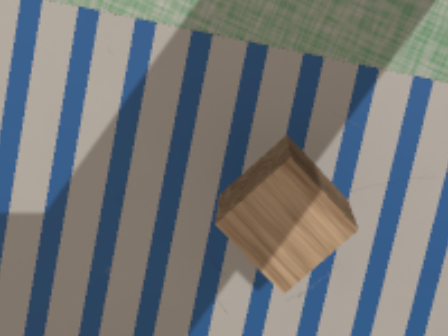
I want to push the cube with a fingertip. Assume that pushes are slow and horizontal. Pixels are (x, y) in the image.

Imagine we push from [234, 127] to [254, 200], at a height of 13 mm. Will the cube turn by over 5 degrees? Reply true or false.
true
